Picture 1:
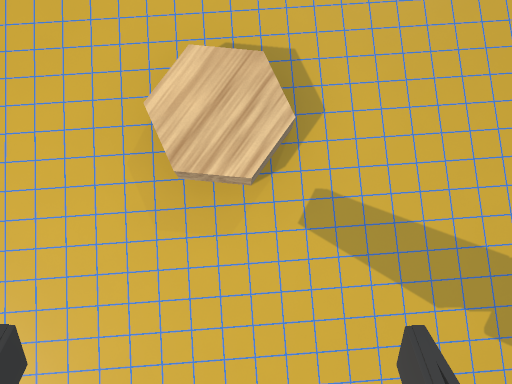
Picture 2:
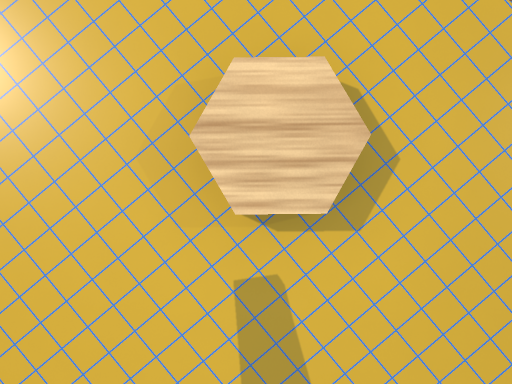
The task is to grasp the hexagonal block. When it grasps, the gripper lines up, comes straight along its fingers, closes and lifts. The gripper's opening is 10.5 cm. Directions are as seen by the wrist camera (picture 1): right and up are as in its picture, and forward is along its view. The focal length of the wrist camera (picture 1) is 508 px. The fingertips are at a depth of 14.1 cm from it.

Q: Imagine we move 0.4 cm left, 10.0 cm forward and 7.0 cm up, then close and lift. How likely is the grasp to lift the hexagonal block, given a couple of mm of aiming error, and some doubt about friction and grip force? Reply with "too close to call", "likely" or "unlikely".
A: unlikely

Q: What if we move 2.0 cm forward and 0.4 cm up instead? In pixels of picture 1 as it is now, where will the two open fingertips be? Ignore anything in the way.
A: (51, 314) and (383, 315)

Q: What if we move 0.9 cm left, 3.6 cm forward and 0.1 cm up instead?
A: (45, 309) and (346, 310)

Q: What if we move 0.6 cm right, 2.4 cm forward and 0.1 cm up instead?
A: (75, 317) and (397, 318)
